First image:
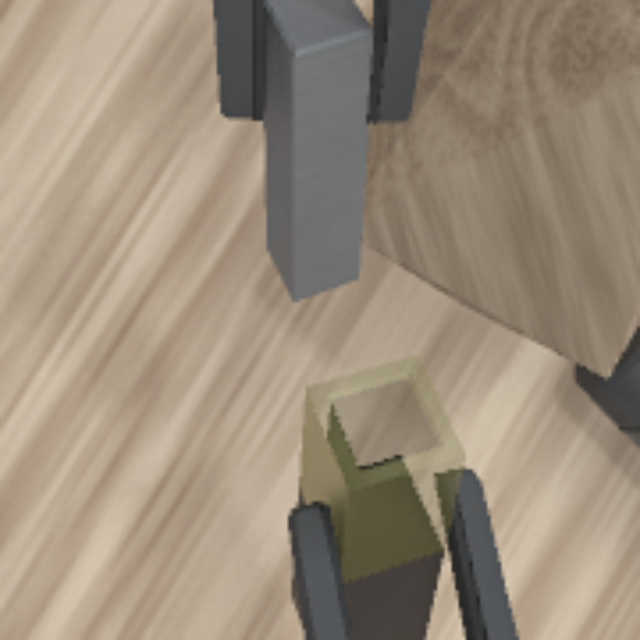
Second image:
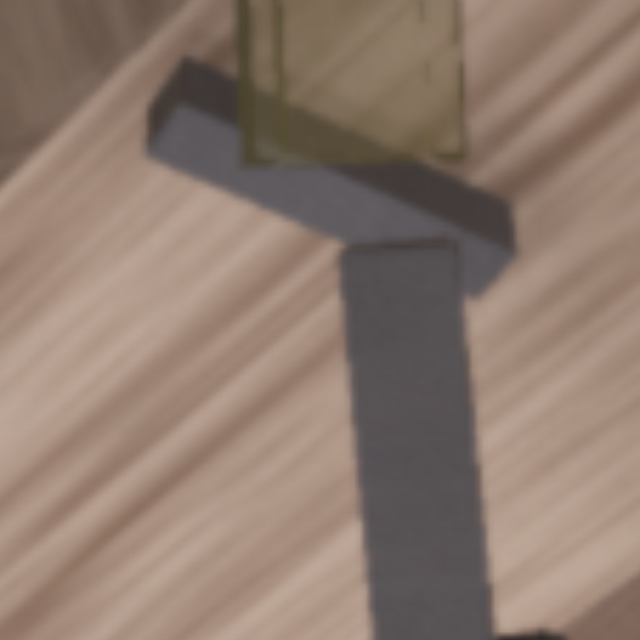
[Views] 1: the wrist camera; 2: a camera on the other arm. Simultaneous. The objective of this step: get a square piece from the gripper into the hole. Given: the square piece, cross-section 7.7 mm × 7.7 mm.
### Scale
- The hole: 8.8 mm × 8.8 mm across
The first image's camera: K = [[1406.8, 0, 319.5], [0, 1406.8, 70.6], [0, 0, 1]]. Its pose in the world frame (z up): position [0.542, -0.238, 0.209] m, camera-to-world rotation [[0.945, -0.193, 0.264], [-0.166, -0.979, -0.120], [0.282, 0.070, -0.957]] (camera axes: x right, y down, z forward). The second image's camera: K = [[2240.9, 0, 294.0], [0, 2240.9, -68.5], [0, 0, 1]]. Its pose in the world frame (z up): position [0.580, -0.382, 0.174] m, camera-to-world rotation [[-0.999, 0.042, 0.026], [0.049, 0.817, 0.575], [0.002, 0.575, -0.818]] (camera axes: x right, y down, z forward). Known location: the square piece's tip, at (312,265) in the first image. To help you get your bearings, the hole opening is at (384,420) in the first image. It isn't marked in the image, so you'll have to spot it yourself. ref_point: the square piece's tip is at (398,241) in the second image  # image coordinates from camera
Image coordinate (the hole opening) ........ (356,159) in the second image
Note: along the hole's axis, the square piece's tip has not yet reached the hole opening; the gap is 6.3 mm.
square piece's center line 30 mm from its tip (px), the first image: (315,82)
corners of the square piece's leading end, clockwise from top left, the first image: (266,250), (330,228), (359,281), (293,304)
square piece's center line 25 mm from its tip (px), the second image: (433,619)
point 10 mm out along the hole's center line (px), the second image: (363,326)
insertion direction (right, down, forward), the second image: [-0.04, -1.00, 0.06]
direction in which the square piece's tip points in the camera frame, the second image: [-0.09, -0.99, 0.11]
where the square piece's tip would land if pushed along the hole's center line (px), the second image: (394,148)
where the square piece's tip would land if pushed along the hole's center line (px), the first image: (310,300)

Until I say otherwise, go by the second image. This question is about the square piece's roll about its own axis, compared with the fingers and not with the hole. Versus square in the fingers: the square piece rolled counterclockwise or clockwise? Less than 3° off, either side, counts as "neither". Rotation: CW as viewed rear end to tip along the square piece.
counterclockwise

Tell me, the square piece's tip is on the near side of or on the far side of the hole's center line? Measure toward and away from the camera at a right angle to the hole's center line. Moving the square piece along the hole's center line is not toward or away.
far side

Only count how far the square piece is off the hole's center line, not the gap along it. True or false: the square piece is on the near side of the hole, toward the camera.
False

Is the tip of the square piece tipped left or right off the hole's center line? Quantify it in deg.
left, 3°

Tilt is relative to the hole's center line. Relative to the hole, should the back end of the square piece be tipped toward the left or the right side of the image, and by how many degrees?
Toward the left side, 3 degrees

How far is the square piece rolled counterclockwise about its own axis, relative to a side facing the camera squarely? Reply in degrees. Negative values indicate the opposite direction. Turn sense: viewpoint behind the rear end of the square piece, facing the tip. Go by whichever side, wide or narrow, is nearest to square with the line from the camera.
4

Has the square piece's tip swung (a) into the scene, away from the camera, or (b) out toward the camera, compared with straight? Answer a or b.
a

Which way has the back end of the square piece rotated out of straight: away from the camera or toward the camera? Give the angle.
Toward the camera, 3°

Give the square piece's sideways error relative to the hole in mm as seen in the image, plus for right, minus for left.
+2 mm

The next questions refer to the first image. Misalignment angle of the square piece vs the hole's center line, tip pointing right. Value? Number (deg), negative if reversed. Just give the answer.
1
